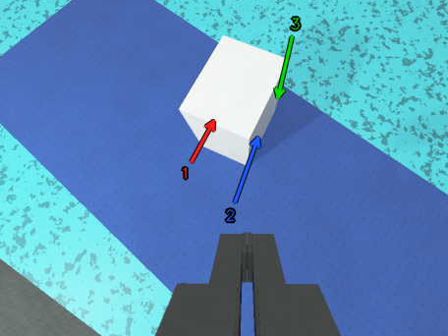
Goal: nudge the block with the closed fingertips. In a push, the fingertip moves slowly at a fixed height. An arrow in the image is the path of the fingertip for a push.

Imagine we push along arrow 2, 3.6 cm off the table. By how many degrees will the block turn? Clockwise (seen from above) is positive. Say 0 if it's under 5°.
-18
